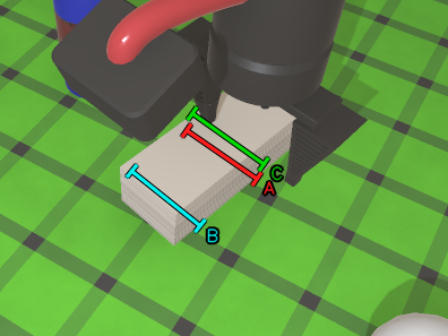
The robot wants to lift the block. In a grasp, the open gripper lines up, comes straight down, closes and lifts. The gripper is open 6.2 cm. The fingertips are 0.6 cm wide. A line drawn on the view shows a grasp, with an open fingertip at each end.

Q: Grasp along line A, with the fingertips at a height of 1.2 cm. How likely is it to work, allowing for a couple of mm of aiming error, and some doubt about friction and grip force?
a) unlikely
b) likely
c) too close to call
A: b
